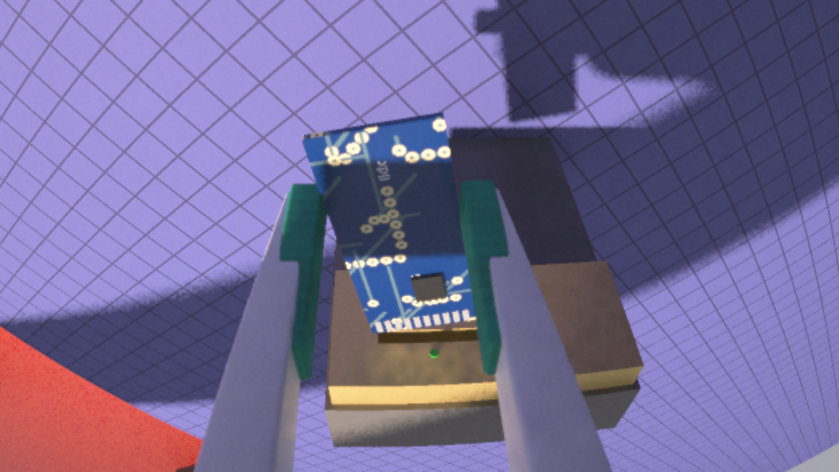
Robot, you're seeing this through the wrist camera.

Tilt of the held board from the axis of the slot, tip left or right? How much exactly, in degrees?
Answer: right, 10.7 degrees
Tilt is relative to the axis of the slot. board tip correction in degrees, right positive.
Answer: -10.7
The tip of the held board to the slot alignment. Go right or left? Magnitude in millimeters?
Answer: right, 1.9 mm
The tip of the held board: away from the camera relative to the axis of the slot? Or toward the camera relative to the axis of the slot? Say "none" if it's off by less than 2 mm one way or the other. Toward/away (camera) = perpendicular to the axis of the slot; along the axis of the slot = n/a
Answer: none
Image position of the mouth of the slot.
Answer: (432, 336)
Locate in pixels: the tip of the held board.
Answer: (424, 324)
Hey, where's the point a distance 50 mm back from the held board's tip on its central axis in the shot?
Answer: (372, 128)
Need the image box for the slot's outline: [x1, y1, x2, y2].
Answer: [378, 328, 487, 342]
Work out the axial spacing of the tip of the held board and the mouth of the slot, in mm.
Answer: 4.5 mm
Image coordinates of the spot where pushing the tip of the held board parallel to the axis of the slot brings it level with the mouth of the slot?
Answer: (423, 336)
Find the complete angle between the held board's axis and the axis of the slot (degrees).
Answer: 10.8 degrees
